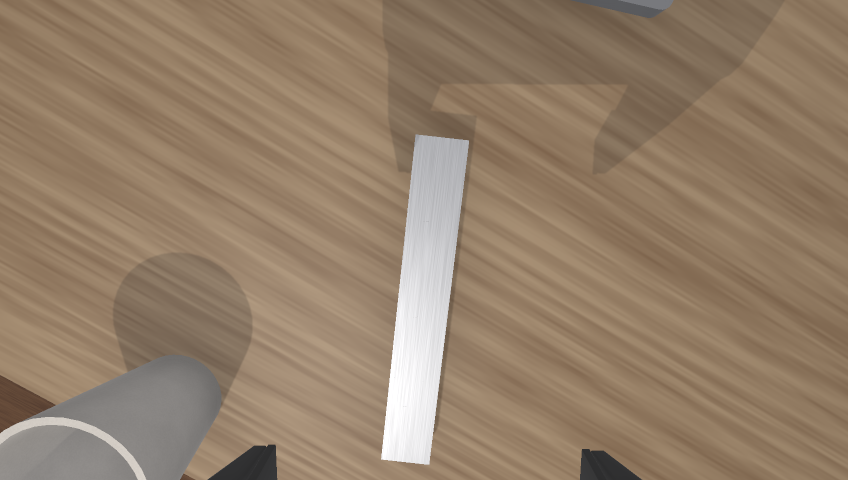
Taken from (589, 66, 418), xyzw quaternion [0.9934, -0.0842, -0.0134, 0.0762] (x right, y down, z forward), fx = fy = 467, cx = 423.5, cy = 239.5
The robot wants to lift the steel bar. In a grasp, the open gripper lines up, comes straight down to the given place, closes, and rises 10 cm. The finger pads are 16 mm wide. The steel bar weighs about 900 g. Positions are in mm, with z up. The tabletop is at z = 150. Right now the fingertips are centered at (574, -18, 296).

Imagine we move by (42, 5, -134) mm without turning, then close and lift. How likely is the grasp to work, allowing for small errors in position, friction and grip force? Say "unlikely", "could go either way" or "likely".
unlikely

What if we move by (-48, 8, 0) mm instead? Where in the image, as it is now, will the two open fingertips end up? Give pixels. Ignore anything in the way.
(109, 470) and (408, 475)
